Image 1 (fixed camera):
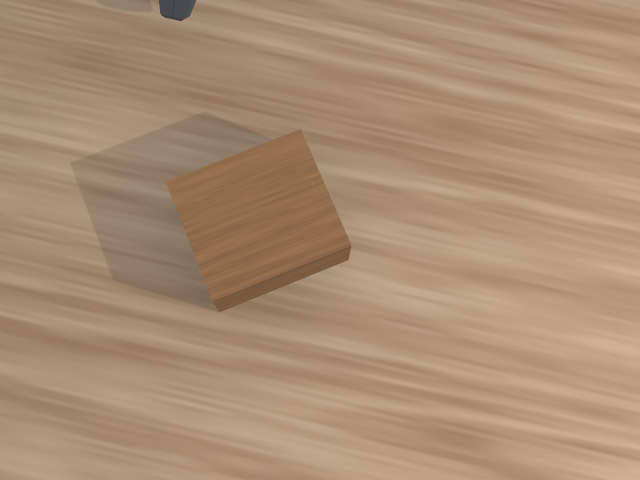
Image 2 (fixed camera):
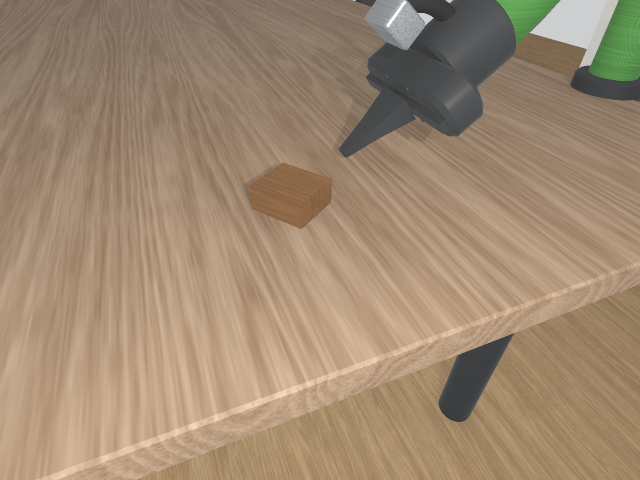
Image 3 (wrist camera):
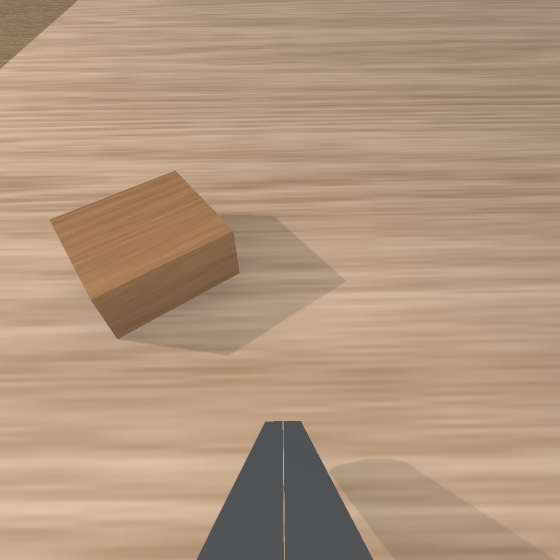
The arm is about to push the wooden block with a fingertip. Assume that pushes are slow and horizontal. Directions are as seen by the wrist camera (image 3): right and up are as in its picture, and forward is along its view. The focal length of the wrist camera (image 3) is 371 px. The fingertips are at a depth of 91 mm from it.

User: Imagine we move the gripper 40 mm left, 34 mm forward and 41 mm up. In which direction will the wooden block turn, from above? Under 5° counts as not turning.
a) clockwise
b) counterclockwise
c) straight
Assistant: c
